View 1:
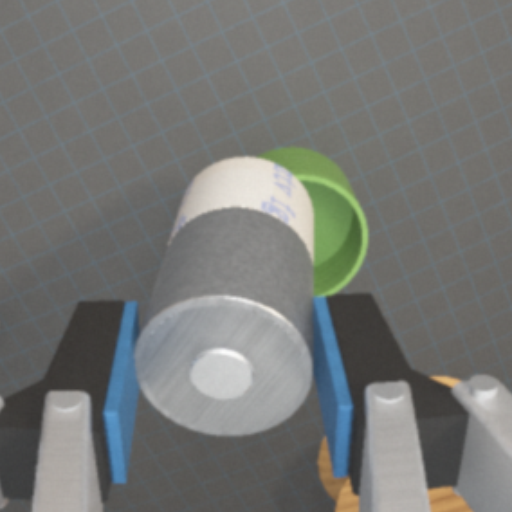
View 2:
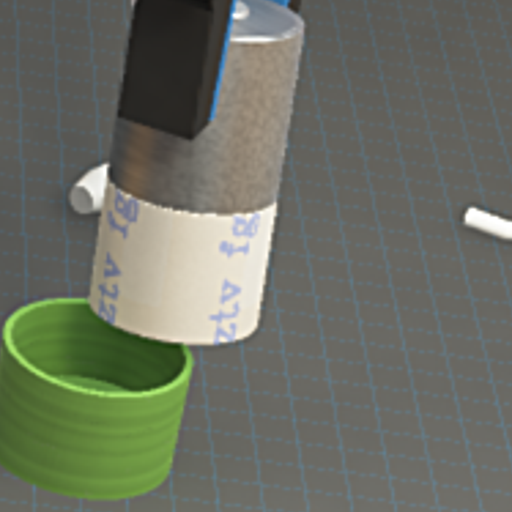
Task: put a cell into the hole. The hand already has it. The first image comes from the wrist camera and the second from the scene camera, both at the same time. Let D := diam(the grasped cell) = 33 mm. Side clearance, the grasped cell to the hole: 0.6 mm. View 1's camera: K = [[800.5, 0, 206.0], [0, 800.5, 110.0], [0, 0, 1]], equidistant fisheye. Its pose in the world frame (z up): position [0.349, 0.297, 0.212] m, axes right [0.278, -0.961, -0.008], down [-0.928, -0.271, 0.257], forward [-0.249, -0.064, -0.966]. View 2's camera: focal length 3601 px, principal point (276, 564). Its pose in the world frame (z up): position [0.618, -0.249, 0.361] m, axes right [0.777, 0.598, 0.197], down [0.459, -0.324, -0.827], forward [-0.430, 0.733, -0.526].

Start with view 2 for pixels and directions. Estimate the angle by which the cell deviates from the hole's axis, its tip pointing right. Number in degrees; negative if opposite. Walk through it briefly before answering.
Tip at (173, 312)
30 mm back along its center line: (194, 167)
If it were straight, that would be at (201, 176)
The difference has a component of 8.5 px left
At about 5.25 px/mm, that's 8.5 / 5.25 = 1.6 mm
Its rear end leans asin(1.6 / 30) = 3° that way, so its tip points right
So: 3

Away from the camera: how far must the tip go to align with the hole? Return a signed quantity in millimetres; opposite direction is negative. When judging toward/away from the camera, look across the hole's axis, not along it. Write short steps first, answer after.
View 2: tip at (173, 312), hole at (98, 346)
View 1: tip at (246, 217), hole at (297, 242)
Let g be the gap along the axis, d the offset away from view 2's camera, and s the offset to the right in view 2
s ≈ 12.8 mm
In view 2 it looks 9.3 mm out along the axis: 0.87 g + 0.48 d - 0.01 s = 9.3
In view 1 it looks -10.8 mm across the axis (right is positive): -1.0 d - 0.06 s = -10.8
Solving: g = 5.3 mm, d = 10.0 mm
So: -10.0

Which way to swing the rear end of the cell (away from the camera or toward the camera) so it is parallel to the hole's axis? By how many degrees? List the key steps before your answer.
If it were straight, the cell would be seen about 62° from end-on
It's seen about 69° from end-on
Its rear end leans 69 - 62 = 7° away from the camera, so its tip points toward the camera
So: 7 deg toward
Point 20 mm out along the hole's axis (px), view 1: (305, 276)
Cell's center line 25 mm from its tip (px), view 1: (238, 270)
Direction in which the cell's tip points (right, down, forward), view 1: [0.12, -0.34, 0.93]
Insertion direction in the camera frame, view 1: [0.01, -0.26, 0.97]
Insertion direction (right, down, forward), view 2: [-0.20, 0.83, 0.53]
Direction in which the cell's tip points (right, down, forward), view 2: [-0.15, 0.90, 0.41]
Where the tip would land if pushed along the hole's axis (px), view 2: (168, 335)
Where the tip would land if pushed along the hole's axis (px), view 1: (246, 209)

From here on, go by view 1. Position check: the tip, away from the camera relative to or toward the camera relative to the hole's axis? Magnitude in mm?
11.4 mm toward

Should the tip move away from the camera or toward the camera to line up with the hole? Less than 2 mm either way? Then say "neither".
Away
